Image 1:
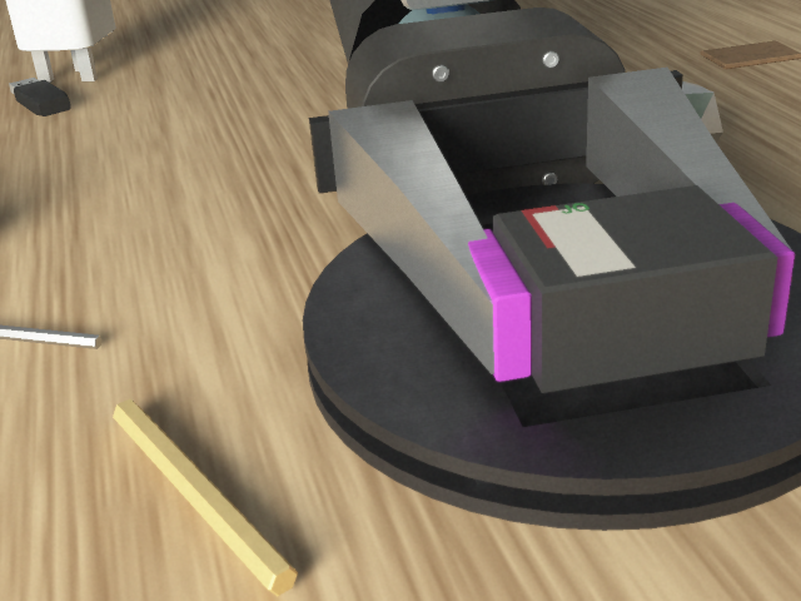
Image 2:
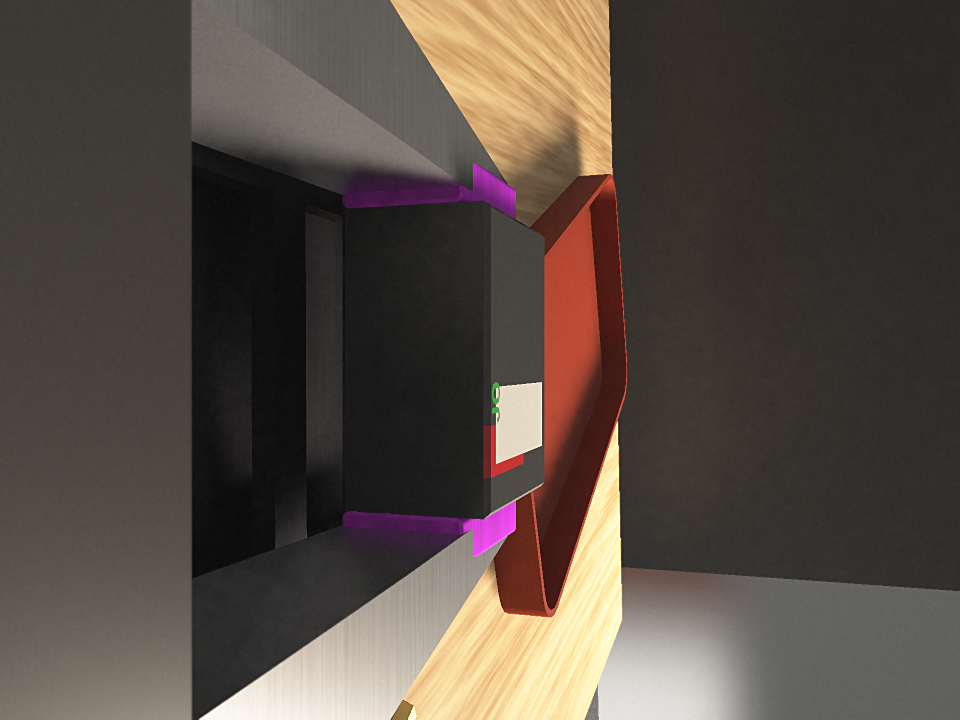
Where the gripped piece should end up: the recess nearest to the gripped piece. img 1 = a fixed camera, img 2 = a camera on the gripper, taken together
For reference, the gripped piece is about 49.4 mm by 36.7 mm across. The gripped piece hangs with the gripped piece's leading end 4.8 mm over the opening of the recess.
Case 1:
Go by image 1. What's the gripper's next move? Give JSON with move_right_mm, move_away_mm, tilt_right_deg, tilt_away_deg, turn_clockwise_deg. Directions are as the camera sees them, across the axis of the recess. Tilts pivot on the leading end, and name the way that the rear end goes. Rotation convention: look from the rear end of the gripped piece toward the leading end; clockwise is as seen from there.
{"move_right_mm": -1.9, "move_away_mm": -1.0, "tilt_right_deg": 0, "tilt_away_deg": 0, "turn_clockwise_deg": 0}
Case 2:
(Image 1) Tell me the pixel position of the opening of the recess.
[612, 352]
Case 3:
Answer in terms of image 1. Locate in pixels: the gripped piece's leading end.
[622, 333]
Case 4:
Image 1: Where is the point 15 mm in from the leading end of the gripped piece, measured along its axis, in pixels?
[625, 275]
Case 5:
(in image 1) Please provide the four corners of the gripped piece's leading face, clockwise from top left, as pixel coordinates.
[499, 311], [688, 281], [758, 357], [544, 393]
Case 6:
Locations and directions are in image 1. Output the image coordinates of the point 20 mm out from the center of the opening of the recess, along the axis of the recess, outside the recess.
[616, 276]
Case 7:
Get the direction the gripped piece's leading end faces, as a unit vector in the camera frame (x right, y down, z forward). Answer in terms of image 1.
[0.07, 0.86, 0.51]
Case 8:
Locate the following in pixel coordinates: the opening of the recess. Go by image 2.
[363, 371]
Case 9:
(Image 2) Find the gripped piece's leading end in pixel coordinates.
[386, 360]
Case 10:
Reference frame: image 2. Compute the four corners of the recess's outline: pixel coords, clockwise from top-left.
[305, 203], [407, 239], [408, 501], [306, 543]
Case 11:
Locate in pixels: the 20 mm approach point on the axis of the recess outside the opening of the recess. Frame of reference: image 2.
[465, 371]
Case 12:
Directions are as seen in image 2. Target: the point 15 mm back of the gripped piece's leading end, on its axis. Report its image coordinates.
[463, 360]
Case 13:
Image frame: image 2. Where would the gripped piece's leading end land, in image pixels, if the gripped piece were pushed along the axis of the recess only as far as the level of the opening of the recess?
[363, 360]
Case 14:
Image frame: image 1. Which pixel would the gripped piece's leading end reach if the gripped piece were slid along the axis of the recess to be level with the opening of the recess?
[621, 350]
